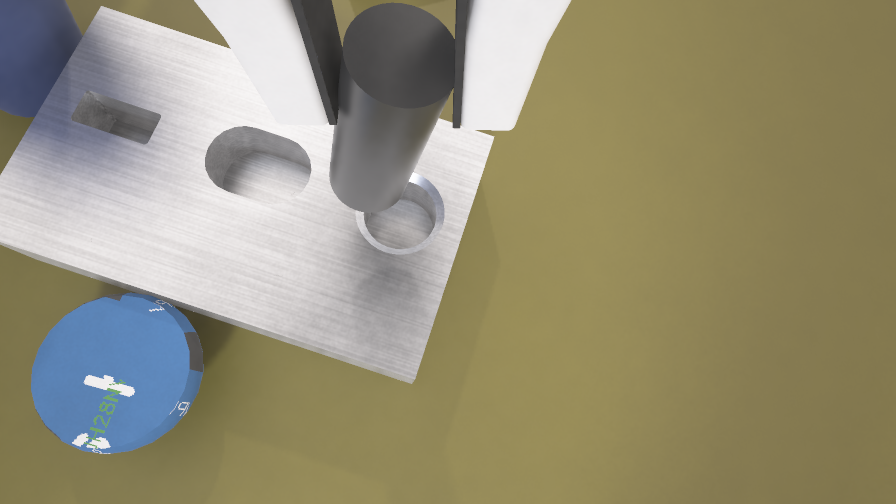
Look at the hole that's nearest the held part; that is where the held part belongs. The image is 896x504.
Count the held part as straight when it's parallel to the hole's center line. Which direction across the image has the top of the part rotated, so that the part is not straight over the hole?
Right

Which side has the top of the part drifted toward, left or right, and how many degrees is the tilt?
Right, 9°

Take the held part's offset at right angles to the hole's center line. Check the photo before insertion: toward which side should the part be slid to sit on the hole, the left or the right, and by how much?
The right, 7.2 mm

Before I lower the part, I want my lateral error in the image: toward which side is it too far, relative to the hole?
The left.

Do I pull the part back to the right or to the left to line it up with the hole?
right

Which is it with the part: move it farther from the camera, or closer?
Move it closer to the camera, 0.9 mm.

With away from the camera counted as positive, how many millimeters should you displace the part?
-0.9 mm
